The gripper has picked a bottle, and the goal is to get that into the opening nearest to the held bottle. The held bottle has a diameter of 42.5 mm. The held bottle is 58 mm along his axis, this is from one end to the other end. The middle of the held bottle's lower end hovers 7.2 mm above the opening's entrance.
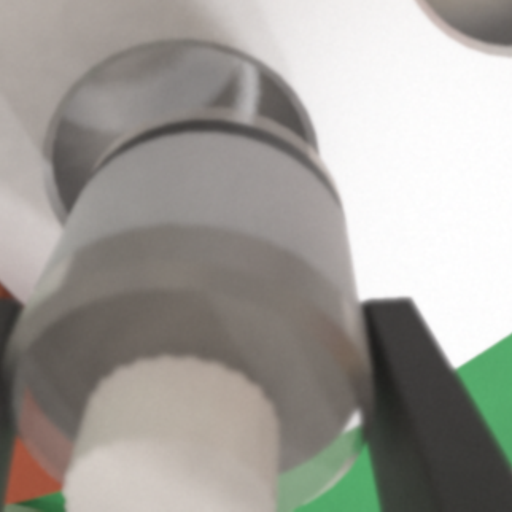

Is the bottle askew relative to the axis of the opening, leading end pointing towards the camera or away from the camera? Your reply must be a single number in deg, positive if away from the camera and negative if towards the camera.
2
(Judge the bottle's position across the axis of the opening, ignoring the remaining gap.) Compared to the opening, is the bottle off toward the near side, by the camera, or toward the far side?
Toward the far side, 6.1 mm.
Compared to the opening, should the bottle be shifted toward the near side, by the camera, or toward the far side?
Toward the near side, 6.1 mm.
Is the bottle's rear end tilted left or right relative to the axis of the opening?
left
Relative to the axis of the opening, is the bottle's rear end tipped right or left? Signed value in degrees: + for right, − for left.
-7
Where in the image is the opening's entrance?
[180, 172]
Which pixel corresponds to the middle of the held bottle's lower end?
[212, 224]
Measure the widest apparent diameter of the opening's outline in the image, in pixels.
259 px
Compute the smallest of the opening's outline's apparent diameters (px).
230 px
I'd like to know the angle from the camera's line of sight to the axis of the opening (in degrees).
28 degrees
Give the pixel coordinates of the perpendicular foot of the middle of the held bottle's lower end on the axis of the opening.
[181, 193]
